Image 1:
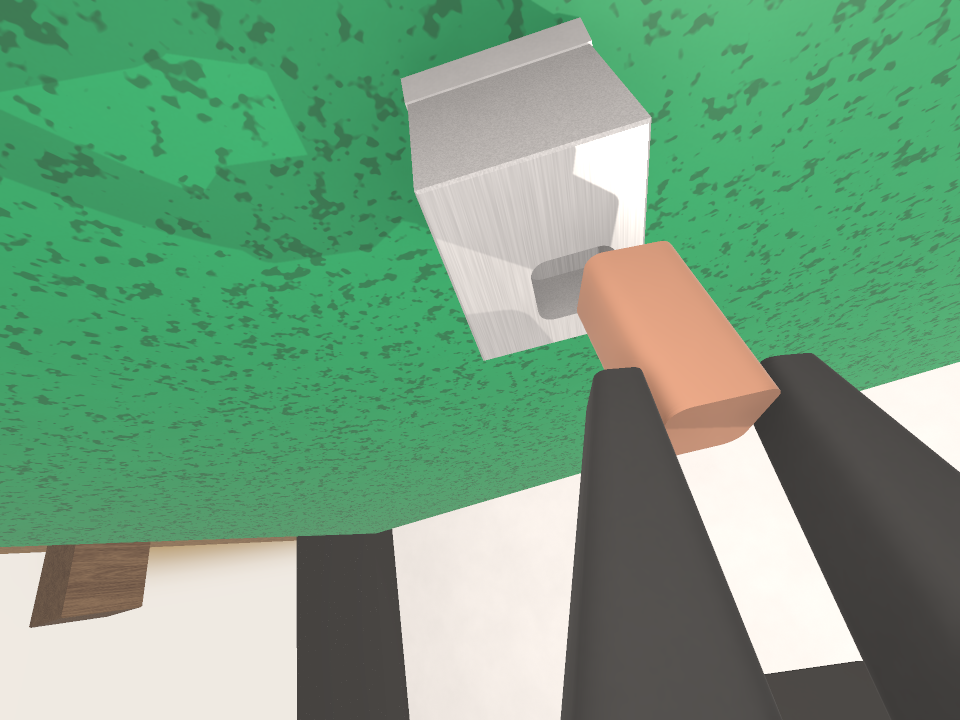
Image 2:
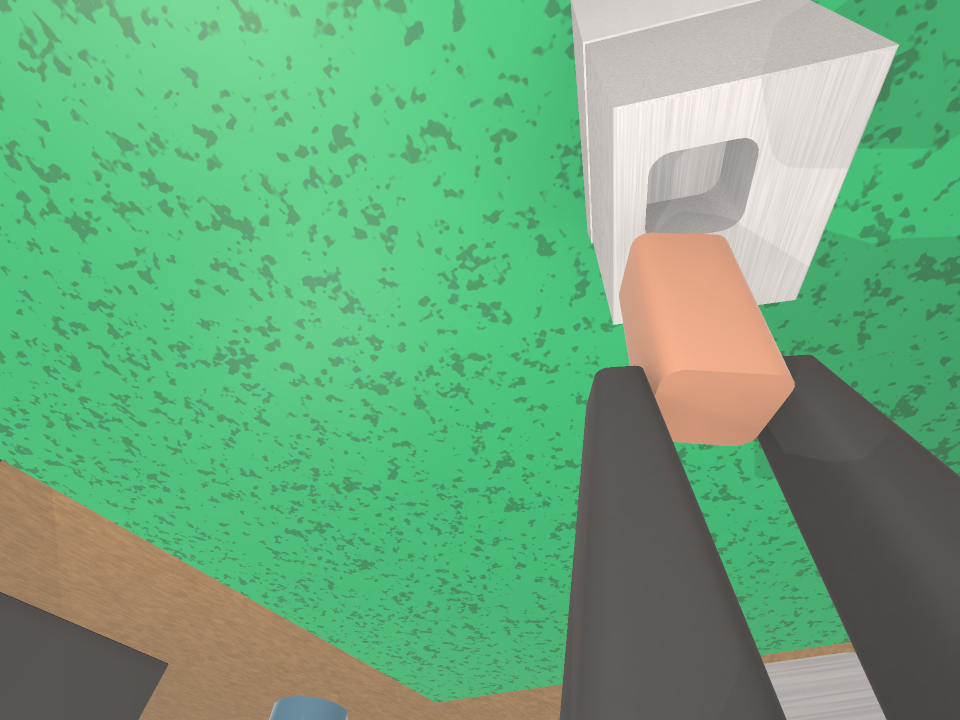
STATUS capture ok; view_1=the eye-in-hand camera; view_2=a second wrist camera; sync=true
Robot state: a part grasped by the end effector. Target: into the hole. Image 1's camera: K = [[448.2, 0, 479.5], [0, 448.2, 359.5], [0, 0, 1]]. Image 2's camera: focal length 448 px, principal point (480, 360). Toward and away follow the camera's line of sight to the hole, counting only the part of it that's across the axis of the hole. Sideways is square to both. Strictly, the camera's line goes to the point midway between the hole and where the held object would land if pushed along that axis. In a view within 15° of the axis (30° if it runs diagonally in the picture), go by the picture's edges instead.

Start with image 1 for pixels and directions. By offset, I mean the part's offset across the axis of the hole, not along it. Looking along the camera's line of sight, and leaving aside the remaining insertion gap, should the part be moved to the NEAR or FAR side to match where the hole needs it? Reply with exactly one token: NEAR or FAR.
FAR

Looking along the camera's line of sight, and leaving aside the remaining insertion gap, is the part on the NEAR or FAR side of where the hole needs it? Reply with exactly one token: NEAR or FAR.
NEAR

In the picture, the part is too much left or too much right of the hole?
Too much right

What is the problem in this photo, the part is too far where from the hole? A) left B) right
B

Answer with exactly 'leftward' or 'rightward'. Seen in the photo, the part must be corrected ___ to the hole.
leftward

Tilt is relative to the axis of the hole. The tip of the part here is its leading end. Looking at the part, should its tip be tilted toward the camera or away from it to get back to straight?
away

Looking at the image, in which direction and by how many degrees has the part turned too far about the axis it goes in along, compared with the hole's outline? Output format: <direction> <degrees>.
clockwise 11

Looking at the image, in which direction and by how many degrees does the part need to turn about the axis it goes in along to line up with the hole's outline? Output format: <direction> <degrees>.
counterclockwise 11

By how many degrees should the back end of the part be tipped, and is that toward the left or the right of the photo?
4°, toward the left.

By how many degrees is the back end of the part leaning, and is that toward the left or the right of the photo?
4°, toward the right.

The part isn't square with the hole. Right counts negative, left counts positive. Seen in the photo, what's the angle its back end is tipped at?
-4°
